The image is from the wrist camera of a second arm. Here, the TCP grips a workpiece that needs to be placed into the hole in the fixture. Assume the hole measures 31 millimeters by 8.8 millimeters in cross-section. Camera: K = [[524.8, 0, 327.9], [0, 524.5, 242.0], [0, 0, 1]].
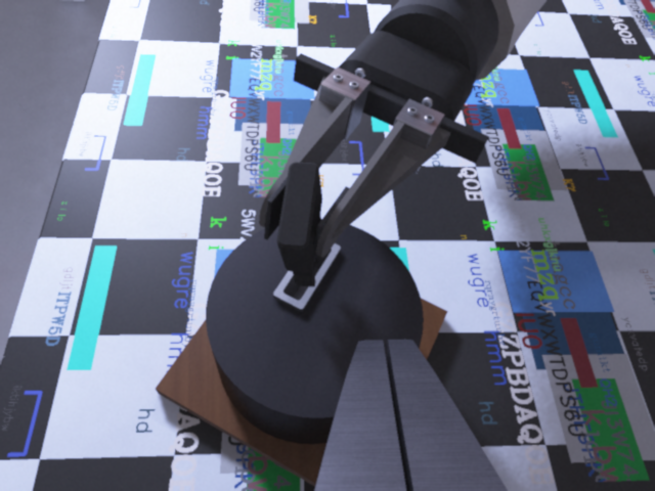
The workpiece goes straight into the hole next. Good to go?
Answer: Not yet. Swing the workpiece's top 6.8° to the right and 8.2° away from the viewer, pivoting on its tip. Roll it 21.6° clockwise, as seen from its top. Then slide it straight in.
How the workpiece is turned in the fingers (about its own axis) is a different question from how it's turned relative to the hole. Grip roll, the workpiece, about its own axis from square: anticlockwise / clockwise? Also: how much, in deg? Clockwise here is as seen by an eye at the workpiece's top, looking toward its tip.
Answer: 22.3° anticlockwise
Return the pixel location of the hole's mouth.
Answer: x=308, y=269
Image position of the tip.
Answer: x=309, y=256
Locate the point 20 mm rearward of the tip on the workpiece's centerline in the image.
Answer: x=305, y=236
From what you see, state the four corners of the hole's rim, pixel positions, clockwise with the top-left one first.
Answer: x=316, y=240, x=332, y=248, x=299, y=301, x=281, y=292
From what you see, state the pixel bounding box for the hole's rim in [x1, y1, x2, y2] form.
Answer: [281, 240, 332, 301]
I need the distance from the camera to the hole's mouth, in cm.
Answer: 23.4 cm
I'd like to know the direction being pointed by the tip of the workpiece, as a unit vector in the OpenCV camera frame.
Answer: [0.05, 0.42, 0.91]
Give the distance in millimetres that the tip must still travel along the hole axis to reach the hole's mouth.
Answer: 12 mm
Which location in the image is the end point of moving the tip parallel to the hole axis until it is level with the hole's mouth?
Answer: x=308, y=270
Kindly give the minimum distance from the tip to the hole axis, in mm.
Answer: 0
